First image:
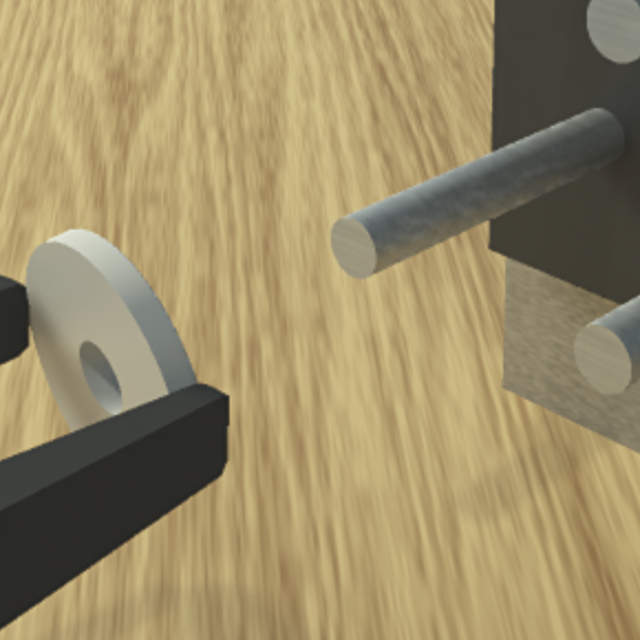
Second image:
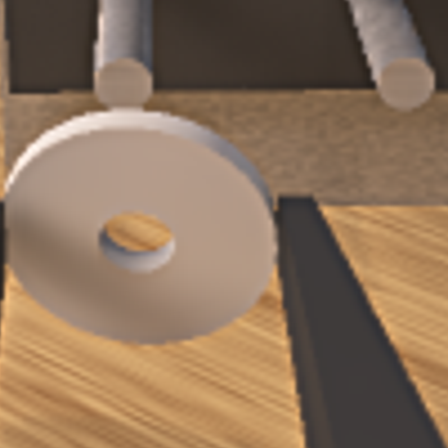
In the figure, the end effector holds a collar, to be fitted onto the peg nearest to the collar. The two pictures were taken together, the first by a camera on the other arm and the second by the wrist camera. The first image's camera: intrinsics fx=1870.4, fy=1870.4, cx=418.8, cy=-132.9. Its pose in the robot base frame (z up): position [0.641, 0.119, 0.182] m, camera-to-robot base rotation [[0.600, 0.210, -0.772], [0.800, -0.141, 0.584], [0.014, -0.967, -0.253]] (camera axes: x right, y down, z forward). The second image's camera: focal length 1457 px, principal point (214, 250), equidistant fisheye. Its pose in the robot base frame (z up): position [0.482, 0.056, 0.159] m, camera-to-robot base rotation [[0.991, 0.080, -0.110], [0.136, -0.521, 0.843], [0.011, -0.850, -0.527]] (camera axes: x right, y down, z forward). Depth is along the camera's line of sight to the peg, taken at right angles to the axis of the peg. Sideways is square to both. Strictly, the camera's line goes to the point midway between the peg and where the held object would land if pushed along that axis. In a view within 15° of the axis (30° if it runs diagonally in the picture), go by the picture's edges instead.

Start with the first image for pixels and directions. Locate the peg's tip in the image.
(353, 248)
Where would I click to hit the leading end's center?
(128, 363)
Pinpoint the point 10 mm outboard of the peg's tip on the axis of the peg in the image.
(302, 271)
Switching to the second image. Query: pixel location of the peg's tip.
(123, 84)
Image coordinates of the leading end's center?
(140, 222)
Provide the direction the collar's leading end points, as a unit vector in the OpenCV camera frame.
[0.08, -0.64, 0.76]
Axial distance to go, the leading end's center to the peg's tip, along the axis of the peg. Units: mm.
42.9 mm
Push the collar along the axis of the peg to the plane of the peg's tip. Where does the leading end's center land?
(141, 83)
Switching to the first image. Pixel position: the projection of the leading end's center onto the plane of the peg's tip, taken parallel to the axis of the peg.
(367, 253)
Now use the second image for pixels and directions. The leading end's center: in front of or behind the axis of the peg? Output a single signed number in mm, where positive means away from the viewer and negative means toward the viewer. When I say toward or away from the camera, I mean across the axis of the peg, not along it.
-0.2
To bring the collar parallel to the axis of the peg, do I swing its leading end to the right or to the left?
Left
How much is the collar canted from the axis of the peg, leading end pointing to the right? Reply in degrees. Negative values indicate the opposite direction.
6.6
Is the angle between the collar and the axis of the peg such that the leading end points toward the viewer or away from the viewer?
Toward
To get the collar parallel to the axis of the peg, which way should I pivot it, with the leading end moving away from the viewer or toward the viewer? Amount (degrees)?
Away, 8.5°
